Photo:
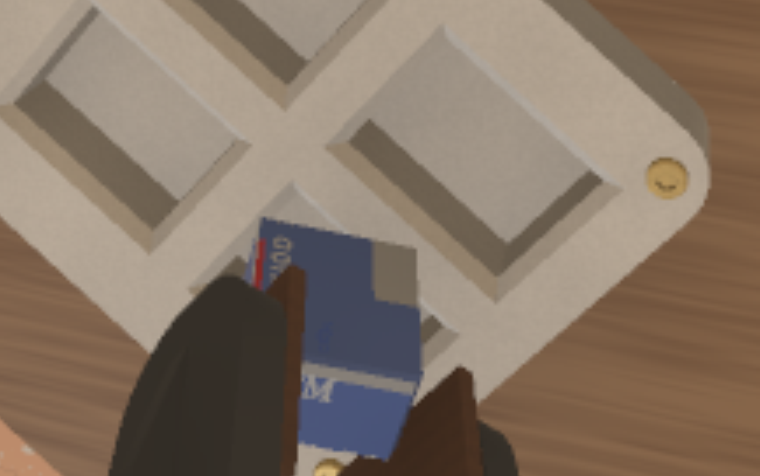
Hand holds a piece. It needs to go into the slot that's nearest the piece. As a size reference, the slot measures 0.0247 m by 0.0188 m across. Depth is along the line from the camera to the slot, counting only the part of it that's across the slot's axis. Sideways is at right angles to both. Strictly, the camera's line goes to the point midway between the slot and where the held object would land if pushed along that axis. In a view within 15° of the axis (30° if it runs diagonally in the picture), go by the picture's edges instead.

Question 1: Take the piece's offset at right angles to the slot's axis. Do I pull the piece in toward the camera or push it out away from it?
Push it out away from the camera, 9.1 mm.
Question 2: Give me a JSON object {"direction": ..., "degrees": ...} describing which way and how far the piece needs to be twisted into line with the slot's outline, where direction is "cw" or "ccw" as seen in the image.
{"direction": "cw", "degrees": 24}
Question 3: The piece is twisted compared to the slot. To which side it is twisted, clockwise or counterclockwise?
Counterclockwise
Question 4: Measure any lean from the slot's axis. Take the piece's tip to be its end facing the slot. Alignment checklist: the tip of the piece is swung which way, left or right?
left
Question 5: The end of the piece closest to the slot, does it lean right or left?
It leans left.
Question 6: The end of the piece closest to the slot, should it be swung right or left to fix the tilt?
It should be swung right.
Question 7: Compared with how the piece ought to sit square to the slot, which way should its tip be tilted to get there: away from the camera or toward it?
Away from the camera
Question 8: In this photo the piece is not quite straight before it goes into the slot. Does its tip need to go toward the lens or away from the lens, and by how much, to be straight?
Away from the lens, 4°
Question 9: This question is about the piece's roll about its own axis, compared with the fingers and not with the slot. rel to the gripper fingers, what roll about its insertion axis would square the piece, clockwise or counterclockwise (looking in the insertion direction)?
clockwise
